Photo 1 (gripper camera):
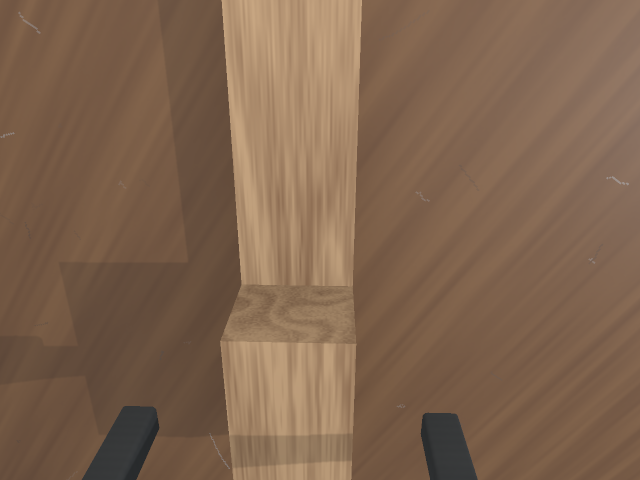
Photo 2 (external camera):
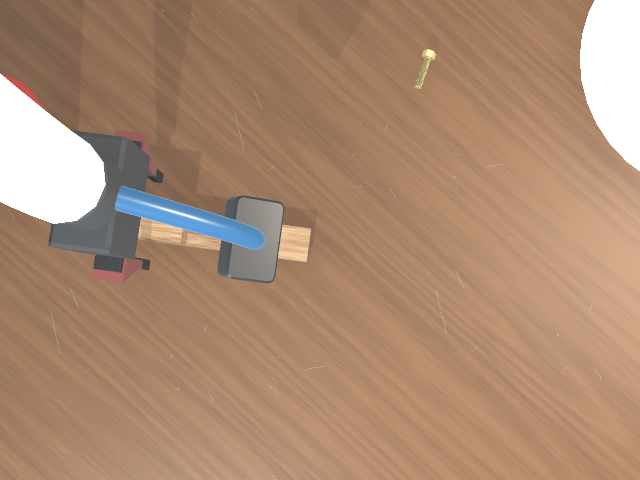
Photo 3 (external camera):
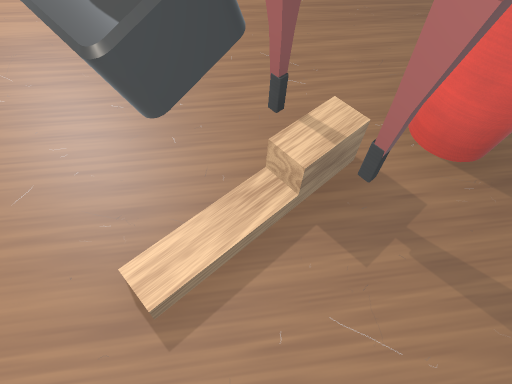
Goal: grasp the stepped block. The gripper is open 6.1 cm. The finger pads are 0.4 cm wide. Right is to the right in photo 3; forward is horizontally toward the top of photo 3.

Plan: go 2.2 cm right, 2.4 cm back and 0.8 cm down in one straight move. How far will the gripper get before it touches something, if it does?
About 1.8 cm
